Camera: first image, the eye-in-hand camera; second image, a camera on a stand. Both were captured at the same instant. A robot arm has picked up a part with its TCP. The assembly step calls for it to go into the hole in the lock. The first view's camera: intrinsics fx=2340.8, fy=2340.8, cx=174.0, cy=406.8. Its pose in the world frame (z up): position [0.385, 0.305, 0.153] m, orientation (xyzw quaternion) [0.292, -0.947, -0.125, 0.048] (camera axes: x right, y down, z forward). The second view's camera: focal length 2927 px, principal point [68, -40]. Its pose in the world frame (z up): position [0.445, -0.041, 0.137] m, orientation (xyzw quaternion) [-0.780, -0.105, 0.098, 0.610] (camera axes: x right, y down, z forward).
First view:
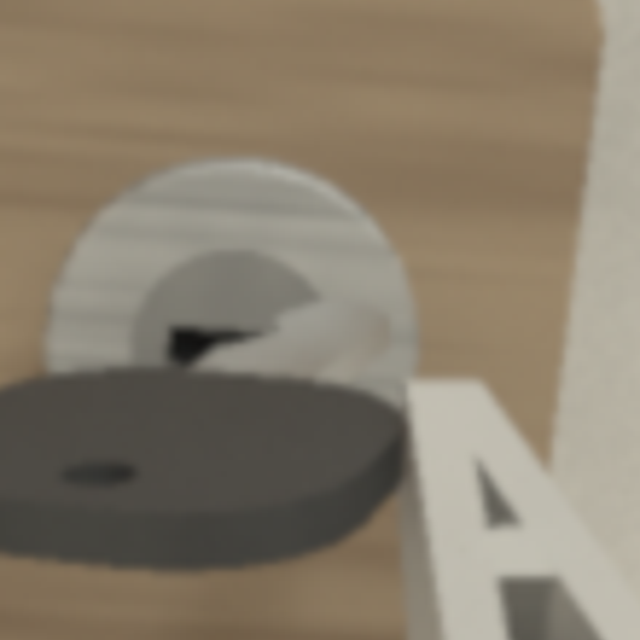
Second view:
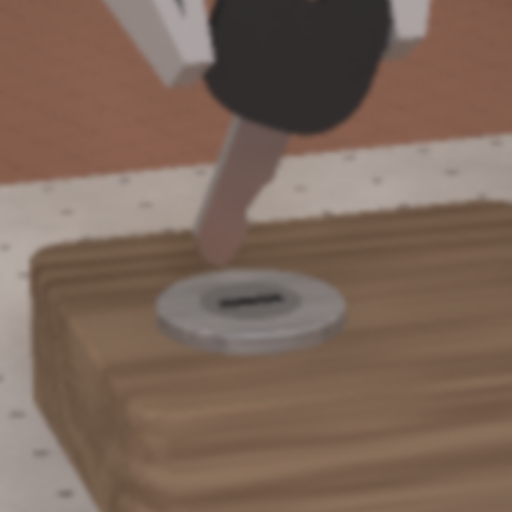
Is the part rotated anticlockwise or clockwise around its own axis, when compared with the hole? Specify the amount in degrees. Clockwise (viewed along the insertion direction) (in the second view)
Anticlockwise, 6°
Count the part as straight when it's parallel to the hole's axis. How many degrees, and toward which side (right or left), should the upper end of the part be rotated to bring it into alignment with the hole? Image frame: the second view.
21° to the left
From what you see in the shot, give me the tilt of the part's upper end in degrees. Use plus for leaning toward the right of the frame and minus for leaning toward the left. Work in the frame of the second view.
21°
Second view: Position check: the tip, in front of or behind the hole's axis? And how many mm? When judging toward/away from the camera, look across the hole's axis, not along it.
In front, 6 mm
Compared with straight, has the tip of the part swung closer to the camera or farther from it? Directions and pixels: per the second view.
closer
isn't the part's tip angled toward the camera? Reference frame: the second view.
yes
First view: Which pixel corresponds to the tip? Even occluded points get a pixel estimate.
[343, 316]
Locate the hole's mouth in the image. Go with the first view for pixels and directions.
[232, 349]
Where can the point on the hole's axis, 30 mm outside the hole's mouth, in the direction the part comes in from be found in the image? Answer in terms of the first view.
[253, 474]
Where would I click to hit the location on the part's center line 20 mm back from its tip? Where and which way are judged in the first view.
[239, 396]
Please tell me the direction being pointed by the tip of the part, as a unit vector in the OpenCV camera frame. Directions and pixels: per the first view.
[0.37, -0.27, 0.89]
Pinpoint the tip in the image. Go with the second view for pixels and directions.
[212, 262]
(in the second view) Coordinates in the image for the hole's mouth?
[250, 301]
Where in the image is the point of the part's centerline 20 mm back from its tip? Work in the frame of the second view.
[263, 125]
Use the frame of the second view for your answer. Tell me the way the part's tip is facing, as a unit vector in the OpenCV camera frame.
[-0.34, 0.94, 0.08]
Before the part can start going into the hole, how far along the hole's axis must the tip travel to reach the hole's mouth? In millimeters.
8 mm
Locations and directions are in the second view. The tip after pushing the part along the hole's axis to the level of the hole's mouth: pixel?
[213, 318]
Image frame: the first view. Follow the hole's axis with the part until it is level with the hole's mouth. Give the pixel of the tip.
[333, 289]
